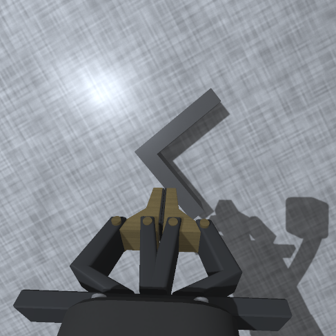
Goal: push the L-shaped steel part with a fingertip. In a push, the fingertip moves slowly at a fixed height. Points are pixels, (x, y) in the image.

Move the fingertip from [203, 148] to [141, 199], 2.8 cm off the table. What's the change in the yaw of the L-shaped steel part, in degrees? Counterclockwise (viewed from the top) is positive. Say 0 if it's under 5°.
-26
